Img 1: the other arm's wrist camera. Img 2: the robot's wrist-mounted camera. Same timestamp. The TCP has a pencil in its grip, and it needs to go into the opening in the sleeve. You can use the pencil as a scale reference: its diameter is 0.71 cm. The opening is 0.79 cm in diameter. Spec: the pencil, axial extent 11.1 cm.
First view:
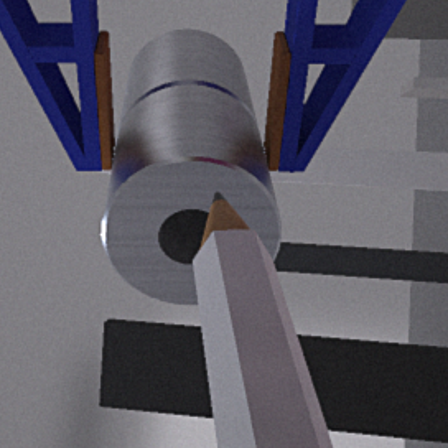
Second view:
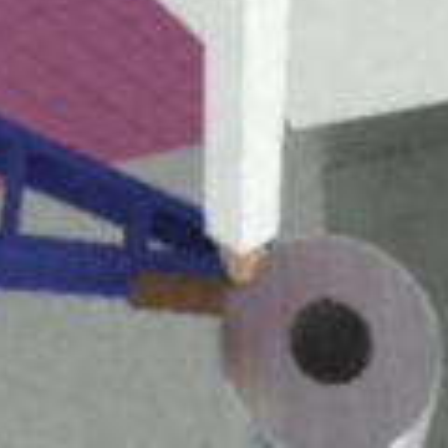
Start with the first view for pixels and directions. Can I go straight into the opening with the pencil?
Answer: No. Tilt the pencil's back end 3° to the left and 2° further from the camera, pivoting on its leading end. Shift the pencil 3.1 mm to the left and 8.5 mm further from the camera. Then guide it straight in.
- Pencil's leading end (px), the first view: x=217, y=194
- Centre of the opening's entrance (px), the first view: x=191, y=237
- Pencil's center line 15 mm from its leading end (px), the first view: x=237, y=280
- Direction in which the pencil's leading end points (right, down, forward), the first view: [-0.05, -0.43, 0.90]
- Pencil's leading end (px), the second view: x=239, y=287
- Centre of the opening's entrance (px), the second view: x=330, y=341
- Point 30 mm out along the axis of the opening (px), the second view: x=365, y=172
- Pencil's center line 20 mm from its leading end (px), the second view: x=242, y=161
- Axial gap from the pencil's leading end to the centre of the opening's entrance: 4.7 mm
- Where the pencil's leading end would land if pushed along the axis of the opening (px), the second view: x=236, y=311
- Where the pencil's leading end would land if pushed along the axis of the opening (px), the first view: x=215, y=172

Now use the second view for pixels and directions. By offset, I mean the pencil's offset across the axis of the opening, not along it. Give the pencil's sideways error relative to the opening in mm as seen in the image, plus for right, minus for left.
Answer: -9.0 mm
